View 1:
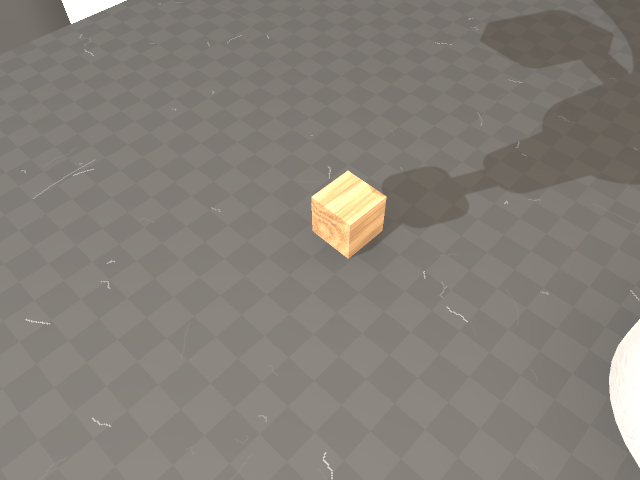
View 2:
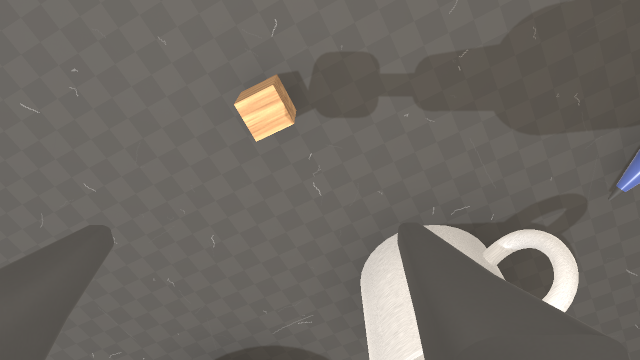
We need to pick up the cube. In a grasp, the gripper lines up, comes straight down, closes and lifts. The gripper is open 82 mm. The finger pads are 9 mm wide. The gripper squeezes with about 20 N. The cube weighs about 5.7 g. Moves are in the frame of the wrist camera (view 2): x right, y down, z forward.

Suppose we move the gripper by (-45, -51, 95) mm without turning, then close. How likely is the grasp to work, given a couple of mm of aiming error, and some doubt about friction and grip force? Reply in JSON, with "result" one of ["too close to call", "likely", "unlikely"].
{"result": "unlikely"}
